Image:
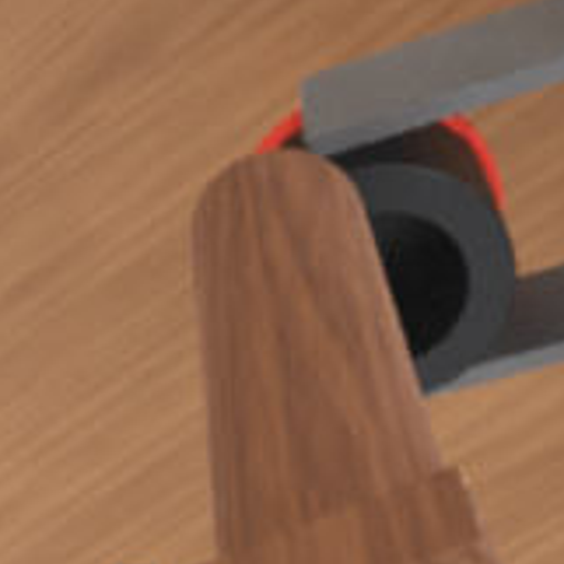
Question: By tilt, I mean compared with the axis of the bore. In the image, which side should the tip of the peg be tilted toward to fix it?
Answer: Right
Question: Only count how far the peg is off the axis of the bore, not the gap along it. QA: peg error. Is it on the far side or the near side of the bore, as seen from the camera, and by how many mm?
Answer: Near side, 12.0 mm
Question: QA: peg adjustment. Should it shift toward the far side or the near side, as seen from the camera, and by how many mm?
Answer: Far side, 12.0 mm
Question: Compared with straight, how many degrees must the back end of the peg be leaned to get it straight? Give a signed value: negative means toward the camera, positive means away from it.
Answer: +2°
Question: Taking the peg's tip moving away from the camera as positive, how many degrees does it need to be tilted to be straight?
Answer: -2°
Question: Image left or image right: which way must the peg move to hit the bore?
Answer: Image right
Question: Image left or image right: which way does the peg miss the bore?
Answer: Image left
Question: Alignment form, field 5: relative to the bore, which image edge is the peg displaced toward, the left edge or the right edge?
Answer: Left edge
